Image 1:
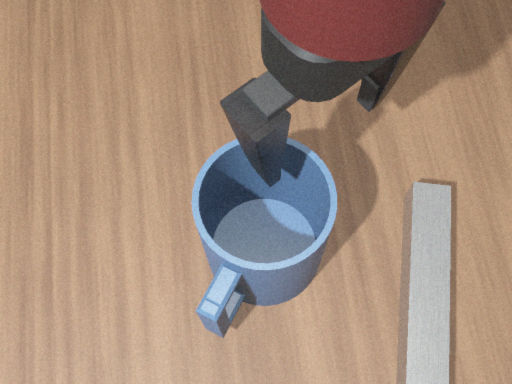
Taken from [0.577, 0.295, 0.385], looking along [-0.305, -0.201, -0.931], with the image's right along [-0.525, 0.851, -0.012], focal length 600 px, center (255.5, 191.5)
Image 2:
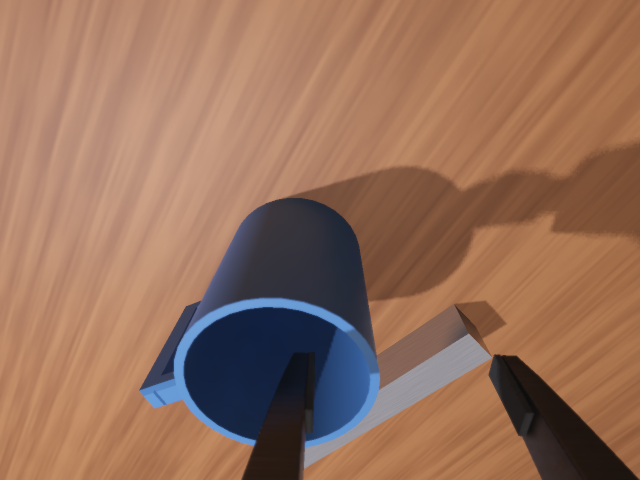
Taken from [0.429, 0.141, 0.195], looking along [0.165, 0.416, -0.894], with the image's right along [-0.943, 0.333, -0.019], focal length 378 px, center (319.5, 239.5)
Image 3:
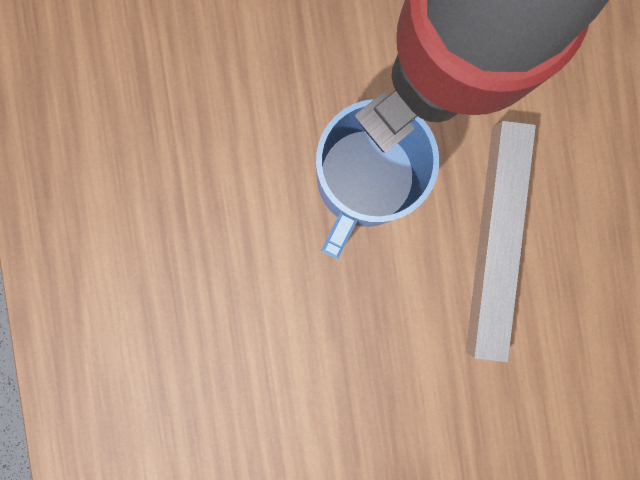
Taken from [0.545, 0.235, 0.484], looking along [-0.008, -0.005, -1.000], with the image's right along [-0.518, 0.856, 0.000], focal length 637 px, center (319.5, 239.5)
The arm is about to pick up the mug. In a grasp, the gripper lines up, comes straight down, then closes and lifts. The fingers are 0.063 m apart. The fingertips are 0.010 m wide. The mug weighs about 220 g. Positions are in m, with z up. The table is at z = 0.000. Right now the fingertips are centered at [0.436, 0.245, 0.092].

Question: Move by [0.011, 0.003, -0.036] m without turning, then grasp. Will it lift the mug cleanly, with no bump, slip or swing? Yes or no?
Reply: Yes
